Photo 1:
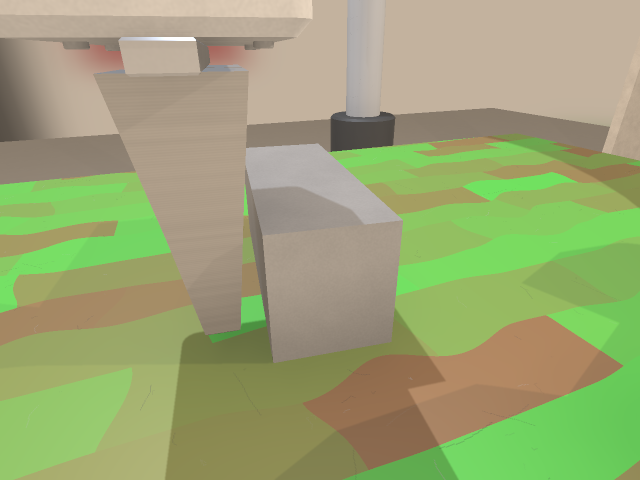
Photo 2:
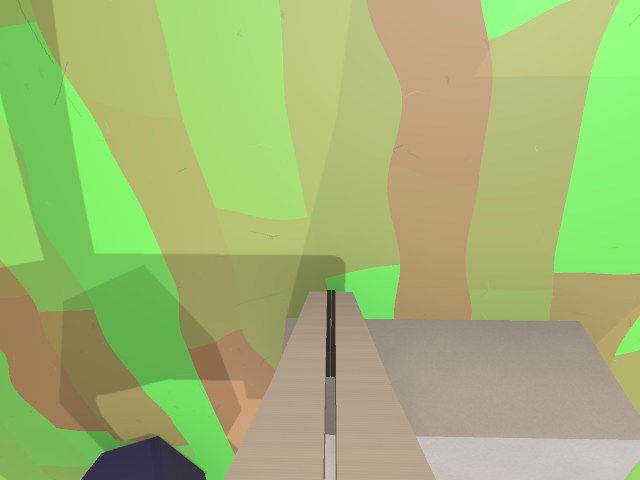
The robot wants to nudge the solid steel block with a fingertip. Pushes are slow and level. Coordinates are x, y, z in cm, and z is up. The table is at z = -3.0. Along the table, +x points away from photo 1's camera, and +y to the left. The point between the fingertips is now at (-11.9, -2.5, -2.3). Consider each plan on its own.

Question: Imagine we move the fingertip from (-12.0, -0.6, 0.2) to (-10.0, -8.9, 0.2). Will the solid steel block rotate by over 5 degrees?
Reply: Yes.

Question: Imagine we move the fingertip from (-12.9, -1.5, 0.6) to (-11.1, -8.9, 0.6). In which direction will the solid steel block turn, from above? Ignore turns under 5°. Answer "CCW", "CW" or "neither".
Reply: CCW

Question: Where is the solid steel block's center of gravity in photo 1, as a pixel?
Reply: (301, 225)

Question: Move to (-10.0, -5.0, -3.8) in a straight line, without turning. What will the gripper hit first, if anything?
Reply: The solid steel block

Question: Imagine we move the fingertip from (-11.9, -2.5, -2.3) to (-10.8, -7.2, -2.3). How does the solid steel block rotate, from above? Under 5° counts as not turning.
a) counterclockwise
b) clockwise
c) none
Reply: a

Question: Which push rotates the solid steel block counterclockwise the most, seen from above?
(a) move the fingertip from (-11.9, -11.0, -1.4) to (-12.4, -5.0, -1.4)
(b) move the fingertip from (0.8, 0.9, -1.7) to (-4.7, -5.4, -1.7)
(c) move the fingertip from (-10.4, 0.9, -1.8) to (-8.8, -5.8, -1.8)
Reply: (c)

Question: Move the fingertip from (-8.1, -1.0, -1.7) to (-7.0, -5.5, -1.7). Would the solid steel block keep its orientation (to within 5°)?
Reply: Yes

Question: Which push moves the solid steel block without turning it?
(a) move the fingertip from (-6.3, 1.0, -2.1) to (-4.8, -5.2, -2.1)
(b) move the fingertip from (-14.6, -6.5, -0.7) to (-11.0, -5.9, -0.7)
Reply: (b)

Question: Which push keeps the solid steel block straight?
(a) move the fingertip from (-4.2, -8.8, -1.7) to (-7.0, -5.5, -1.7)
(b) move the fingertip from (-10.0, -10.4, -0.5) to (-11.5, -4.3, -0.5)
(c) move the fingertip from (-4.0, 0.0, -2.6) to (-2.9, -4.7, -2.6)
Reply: (a)

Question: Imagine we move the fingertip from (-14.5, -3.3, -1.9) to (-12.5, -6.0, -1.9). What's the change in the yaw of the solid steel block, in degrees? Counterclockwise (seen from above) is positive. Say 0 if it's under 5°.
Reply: 19
